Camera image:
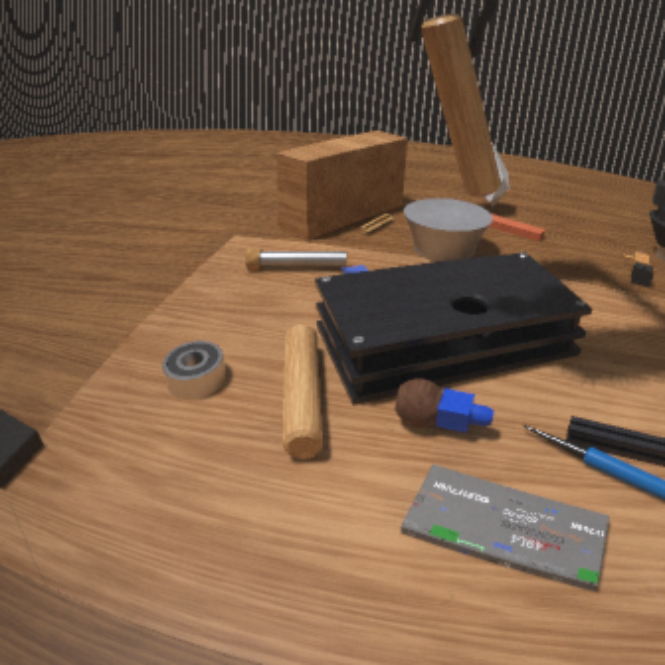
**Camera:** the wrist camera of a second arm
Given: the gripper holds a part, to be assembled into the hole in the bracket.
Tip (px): (484, 190)
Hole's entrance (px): (470, 303)
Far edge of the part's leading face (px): (484, 184)
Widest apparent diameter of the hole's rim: 36 px
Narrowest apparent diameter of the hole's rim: 18 px
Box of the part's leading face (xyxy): [470, 184, 498, 197]
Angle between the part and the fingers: 31 deg
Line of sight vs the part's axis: 66 deg
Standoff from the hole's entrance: 64 mm
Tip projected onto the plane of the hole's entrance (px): (468, 304)
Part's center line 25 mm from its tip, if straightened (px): (491, 141)
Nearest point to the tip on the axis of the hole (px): (486, 189)

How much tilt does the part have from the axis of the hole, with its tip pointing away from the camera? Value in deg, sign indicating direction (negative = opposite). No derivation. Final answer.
7

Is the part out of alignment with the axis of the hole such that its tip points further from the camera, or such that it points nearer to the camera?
Further

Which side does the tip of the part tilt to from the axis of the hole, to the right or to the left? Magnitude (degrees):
20 deg right
